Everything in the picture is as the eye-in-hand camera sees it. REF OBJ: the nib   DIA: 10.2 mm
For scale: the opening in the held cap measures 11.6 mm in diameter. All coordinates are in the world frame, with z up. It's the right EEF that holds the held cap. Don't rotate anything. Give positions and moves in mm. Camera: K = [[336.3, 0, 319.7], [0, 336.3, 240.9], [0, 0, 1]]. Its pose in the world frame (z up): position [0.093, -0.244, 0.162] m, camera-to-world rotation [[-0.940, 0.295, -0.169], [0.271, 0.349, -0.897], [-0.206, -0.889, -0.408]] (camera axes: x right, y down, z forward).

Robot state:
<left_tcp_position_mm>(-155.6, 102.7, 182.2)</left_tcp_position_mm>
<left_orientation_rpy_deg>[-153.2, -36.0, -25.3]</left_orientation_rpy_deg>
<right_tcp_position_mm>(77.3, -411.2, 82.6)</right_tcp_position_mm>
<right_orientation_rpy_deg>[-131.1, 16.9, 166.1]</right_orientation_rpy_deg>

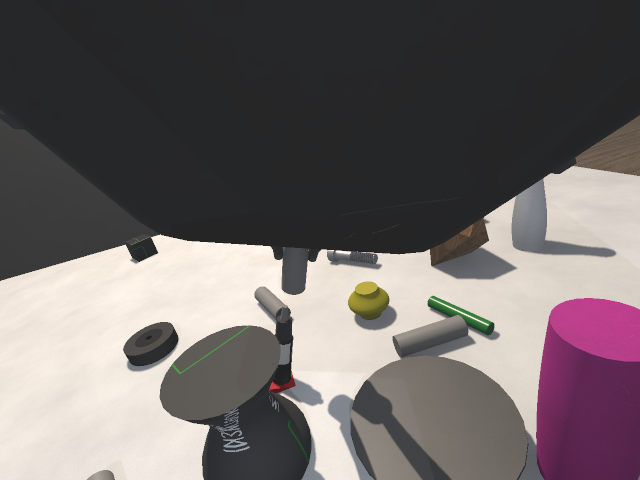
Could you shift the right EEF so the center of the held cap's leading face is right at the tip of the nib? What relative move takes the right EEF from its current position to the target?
(7.4, -0.9, -10.7)
